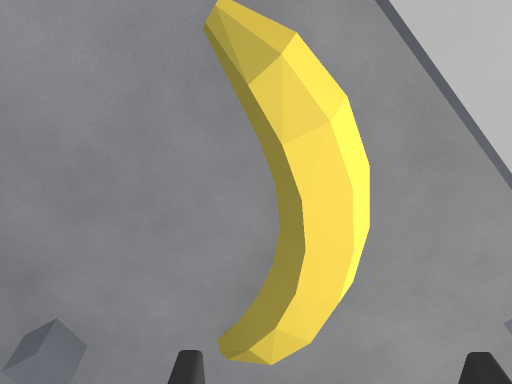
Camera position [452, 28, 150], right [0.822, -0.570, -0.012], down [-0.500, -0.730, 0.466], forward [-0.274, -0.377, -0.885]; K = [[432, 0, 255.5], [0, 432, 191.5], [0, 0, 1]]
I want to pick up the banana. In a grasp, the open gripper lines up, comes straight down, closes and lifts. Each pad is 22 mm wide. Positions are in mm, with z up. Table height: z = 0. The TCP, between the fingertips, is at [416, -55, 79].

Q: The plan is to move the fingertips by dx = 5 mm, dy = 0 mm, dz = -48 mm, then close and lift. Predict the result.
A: The fingers miss it, and close on air.
